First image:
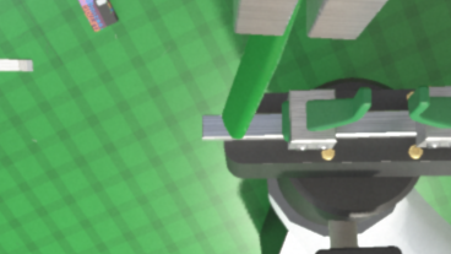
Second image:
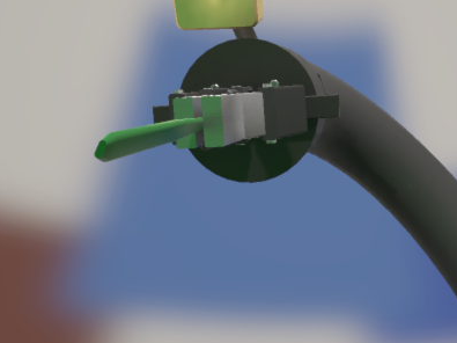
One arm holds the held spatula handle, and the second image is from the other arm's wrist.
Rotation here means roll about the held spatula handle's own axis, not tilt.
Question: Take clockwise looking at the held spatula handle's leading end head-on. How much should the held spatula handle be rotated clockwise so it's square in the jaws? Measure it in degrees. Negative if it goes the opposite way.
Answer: -30
